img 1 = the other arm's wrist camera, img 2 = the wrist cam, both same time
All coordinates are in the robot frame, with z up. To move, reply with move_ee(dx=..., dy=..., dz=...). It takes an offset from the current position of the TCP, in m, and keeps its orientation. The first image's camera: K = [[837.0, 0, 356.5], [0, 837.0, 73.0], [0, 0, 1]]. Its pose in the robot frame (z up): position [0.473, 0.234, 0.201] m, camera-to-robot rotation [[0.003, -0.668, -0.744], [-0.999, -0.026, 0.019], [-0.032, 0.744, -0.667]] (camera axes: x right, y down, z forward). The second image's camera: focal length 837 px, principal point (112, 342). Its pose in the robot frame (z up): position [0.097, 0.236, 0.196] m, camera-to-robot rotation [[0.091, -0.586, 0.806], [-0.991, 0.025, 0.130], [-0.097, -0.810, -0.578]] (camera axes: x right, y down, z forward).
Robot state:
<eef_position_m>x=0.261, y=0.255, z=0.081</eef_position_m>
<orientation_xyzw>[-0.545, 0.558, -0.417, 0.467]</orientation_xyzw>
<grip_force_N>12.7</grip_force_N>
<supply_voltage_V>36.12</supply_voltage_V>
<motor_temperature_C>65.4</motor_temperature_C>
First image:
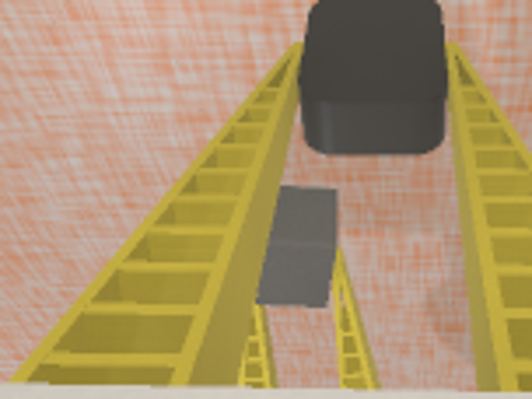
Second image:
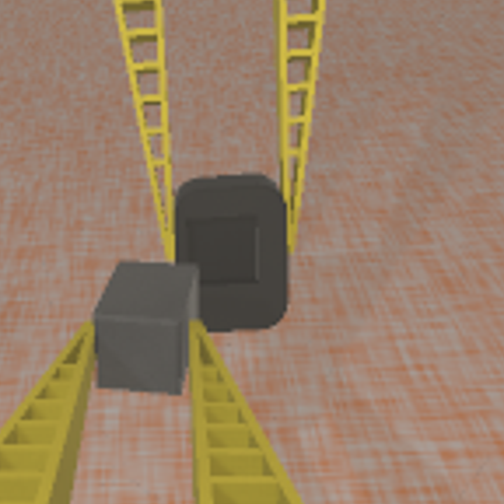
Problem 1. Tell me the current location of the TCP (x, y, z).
x=0.261, y=0.255, z=0.081

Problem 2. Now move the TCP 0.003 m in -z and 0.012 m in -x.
move_ee(dx=-0.012, dy=0.000, dz=-0.003)

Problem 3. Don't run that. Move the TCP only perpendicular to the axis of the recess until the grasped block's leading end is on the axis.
move_ee(dx=0.001, dy=-0.018, dz=0.000)
